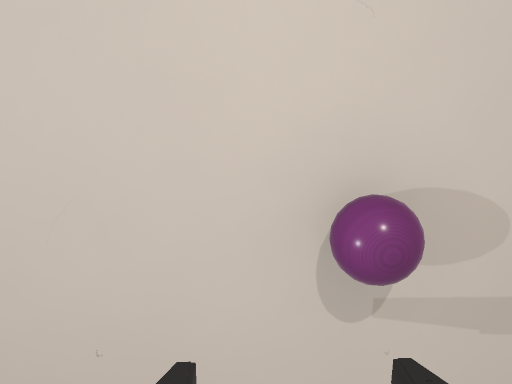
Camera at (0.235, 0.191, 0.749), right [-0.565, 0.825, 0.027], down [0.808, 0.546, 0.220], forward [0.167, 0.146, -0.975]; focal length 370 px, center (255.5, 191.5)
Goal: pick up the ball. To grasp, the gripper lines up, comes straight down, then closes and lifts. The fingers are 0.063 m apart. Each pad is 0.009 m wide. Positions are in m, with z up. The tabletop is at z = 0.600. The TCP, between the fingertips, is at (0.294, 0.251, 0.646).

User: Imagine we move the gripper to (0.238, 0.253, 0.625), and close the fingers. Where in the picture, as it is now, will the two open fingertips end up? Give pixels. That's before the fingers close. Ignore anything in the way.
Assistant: (296, 217) and (472, 216)

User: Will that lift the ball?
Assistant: No.

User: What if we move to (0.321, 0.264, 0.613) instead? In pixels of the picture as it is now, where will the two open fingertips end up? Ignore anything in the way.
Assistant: (197, 380) and (345, 377)
